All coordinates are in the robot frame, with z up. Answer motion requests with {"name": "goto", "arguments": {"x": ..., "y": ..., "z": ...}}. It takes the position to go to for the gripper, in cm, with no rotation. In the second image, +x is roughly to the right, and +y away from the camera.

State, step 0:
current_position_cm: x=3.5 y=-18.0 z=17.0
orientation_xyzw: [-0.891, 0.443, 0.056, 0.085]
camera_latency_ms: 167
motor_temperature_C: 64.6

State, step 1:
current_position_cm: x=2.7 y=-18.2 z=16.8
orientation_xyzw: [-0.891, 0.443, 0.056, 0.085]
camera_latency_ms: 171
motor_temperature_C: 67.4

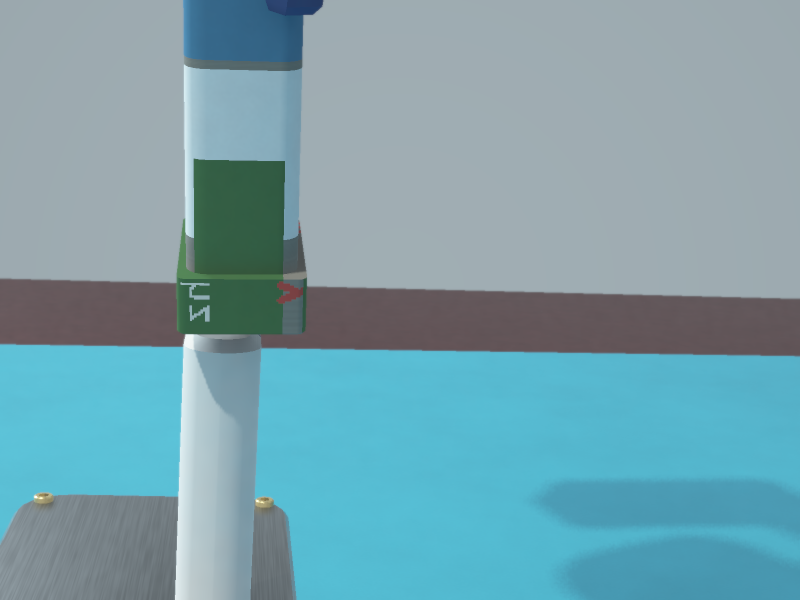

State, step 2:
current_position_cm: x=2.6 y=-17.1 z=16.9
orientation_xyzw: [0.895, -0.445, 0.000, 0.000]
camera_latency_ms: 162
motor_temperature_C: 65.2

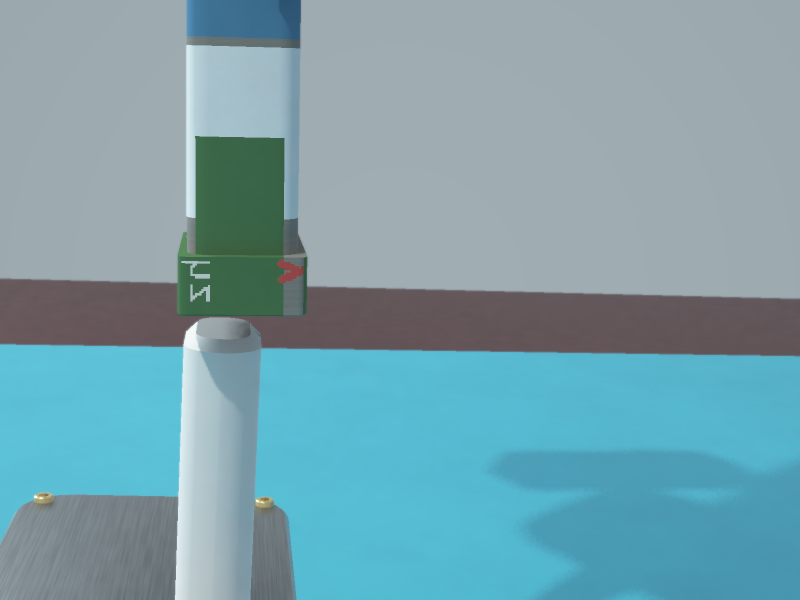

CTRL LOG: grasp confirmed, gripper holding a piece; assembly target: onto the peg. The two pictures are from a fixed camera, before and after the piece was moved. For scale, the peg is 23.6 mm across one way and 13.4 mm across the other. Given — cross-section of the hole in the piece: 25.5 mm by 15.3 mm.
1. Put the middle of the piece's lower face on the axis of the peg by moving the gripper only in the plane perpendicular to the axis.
{"name": "goto", "arguments": {"x": 2.3, "y": -16.9, "z": 16.9}}
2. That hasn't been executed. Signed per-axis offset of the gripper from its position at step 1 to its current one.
x=-0.1 y=1.1 z=0.1
